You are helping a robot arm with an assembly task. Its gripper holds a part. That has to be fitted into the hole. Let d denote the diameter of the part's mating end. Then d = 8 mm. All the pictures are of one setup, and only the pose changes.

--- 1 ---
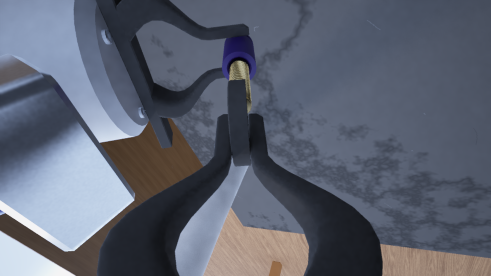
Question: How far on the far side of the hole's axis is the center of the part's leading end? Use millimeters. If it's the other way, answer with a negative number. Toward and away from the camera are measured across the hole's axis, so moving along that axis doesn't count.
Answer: 0

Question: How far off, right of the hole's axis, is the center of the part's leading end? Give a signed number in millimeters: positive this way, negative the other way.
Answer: 0

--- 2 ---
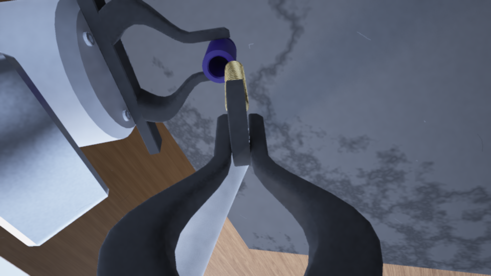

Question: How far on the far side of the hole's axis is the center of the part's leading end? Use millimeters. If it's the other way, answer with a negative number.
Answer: -1

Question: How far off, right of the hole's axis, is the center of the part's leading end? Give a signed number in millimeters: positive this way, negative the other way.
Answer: 6

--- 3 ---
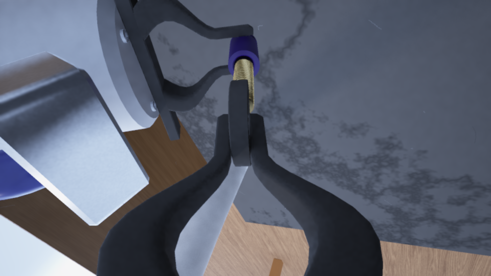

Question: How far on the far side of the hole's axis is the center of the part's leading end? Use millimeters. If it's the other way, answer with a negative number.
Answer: -4

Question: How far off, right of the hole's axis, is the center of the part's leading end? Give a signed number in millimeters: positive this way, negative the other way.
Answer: 0
